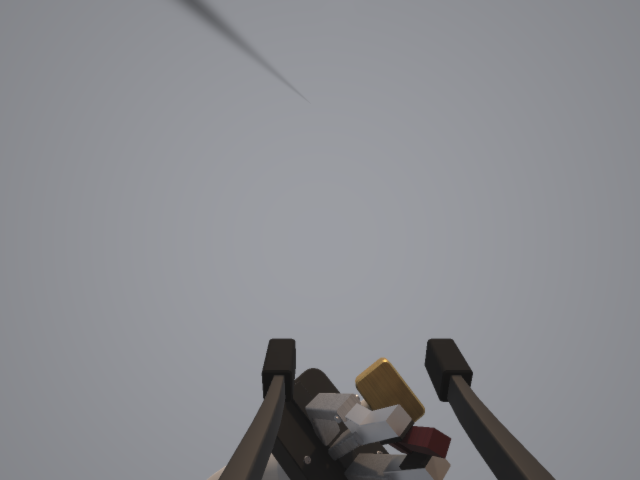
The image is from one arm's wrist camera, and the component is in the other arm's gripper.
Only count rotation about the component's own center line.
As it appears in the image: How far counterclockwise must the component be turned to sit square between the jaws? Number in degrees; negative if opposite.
-19
